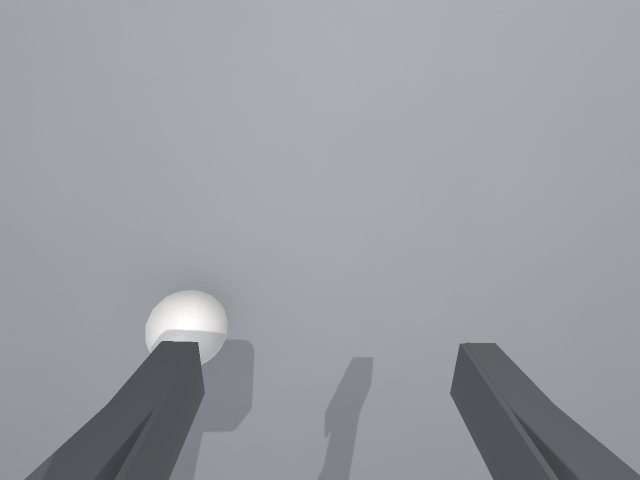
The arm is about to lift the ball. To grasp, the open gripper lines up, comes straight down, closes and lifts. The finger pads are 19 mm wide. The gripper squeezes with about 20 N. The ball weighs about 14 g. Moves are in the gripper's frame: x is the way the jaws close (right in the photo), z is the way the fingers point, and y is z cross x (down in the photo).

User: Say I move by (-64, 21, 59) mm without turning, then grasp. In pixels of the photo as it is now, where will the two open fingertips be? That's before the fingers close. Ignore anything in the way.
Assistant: (117, 316) and (272, 317)

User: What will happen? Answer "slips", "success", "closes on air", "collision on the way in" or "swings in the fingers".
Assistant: success

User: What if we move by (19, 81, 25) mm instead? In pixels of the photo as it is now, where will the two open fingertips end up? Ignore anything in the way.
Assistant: (280, 471) and (445, 470)

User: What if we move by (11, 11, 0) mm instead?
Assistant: (239, 395) and (481, 396)

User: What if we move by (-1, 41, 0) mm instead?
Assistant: (213, 463) and (434, 462)

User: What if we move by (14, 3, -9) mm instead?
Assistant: (242, 399) and (512, 400)

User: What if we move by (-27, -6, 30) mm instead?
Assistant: (155, 299) and (355, 300)

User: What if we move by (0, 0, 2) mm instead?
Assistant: (204, 362) and (451, 363)

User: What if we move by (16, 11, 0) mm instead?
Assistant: (256, 395) and (498, 395)
